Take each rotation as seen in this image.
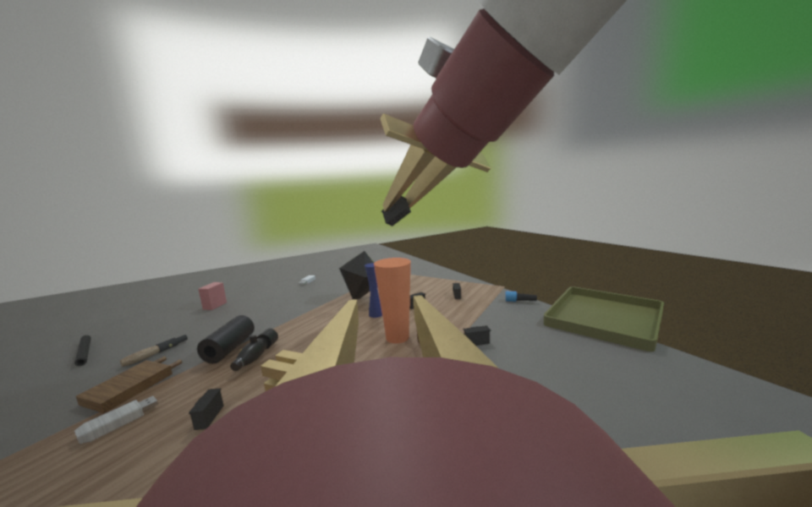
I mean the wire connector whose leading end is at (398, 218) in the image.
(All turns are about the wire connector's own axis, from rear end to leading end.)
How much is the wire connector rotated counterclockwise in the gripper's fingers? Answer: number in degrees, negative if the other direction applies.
-18
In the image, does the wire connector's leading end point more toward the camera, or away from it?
Toward
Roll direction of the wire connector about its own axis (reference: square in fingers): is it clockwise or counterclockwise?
Clockwise
